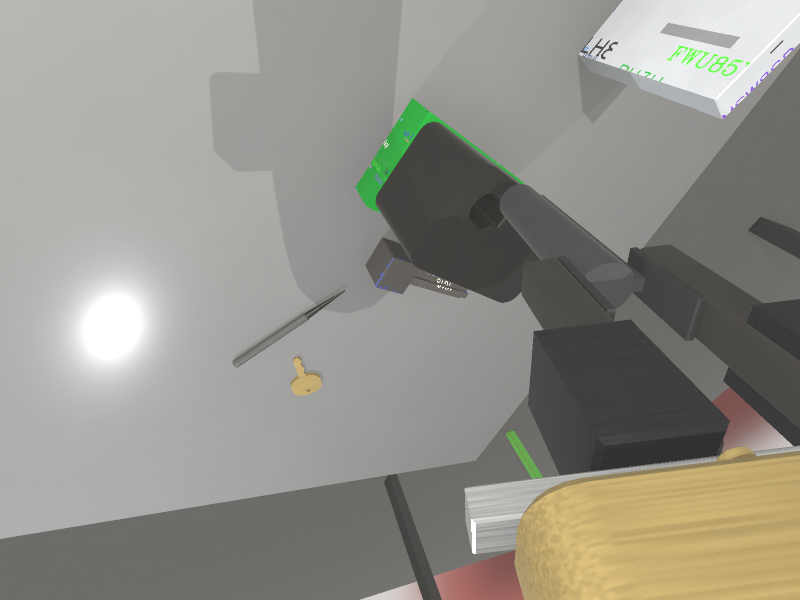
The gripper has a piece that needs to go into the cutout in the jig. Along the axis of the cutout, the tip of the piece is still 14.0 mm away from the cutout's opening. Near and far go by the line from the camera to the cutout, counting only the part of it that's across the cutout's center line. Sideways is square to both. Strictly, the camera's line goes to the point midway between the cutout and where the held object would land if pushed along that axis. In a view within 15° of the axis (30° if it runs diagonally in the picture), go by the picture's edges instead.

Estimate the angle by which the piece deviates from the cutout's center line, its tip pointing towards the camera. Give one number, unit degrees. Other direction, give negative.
-19

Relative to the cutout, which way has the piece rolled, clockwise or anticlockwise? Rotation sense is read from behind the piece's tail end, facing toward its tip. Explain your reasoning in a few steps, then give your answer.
Across its tip, its midline runs from (496, 205) to (539, 199)
Matched to the cutout, that would run from (502, 190) to (533, 213)
So it's rolled about 40° anticlockwise
Final answer: Anticlockwise

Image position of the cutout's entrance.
(487, 212)

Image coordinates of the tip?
(518, 202)

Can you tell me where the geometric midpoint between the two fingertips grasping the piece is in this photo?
(594, 269)

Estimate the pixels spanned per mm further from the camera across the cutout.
1.4

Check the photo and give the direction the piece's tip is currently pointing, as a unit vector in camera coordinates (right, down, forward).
[-0.07, -0.49, 0.87]

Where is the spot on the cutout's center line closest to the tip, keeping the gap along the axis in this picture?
(501, 226)

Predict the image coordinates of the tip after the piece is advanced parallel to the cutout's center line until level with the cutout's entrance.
(502, 188)

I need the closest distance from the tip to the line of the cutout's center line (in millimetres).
13.2
